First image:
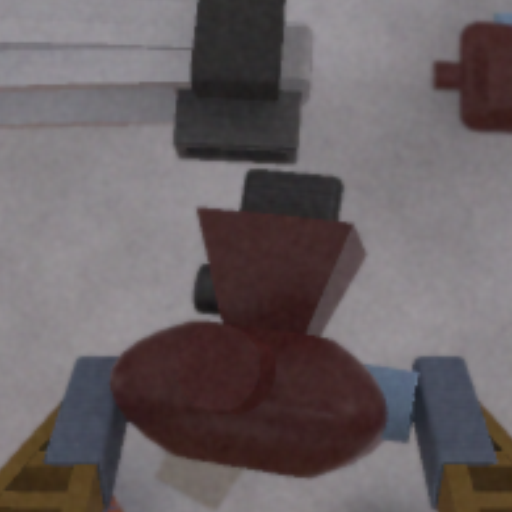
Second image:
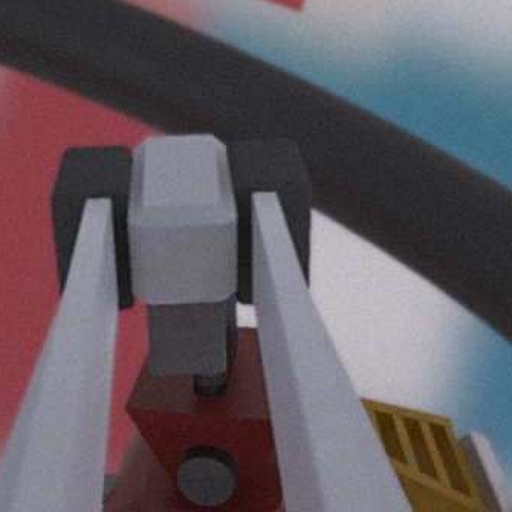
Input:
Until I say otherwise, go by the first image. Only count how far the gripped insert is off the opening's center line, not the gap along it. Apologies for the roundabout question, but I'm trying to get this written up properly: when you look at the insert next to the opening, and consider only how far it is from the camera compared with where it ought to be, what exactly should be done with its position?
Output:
Move it farther from the camera

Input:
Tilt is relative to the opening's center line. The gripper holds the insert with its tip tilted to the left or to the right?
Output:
The tip is tilted to the right.

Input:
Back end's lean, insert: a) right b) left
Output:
b

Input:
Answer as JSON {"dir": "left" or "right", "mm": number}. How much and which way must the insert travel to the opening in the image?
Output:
{"dir": "left", "mm": 10.2}

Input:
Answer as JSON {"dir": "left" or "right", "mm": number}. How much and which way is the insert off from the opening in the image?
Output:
{"dir": "right", "mm": 10.2}

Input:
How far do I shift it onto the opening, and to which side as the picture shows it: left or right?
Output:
10.2 mm to the left
